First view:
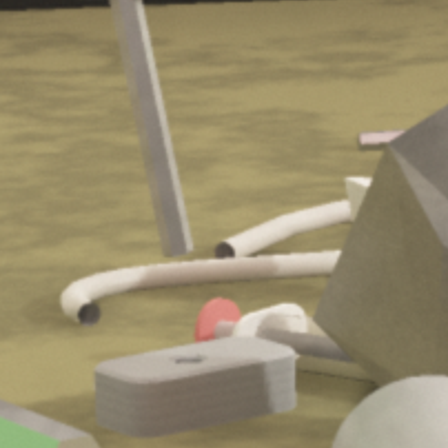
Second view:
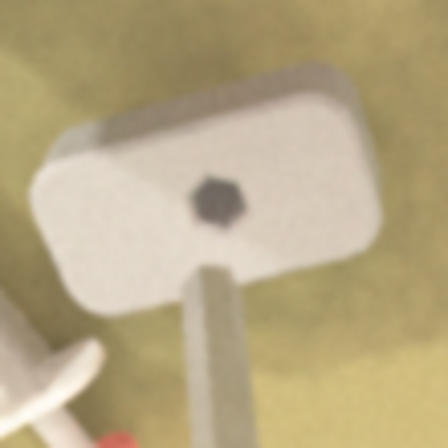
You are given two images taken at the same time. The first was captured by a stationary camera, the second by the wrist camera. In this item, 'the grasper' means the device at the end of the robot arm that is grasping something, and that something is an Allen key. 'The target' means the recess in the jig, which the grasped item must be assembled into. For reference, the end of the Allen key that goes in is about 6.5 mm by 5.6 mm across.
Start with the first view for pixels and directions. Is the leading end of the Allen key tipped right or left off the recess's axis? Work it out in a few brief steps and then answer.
Leading end at x=178, y=254
50 mm back along its center line: x=130, y=21
If it were straight, that would be at x=171, y=16
The difference has a component of 41.5 px left
At about 4.88 px/mm, that's 41.5 / 4.88 = 8.5 mm
Its tail end leans asin(8.5 / 50) = 10° that way, so its leading end points right
Answer: Right
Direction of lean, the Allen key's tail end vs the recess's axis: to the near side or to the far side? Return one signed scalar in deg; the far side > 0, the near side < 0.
3
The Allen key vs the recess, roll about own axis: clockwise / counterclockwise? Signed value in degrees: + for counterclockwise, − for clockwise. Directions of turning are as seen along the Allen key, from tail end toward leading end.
3
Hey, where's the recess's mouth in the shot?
x=188, y=358
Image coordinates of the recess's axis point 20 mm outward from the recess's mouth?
x=185, y=266
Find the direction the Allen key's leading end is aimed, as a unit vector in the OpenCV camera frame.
[0.23, 0.95, 0.20]
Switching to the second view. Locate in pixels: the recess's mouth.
x=218, y=205
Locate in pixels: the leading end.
x=210, y=285
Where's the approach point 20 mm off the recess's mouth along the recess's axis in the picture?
x=200, y=277
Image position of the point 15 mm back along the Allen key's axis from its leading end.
x=218, y=364
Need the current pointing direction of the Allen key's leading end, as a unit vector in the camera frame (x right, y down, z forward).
[-0.14, -0.65, 0.75]
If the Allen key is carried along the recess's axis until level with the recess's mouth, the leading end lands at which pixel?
x=229, y=202
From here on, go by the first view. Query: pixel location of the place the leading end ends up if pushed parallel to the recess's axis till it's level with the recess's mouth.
x=182, y=359
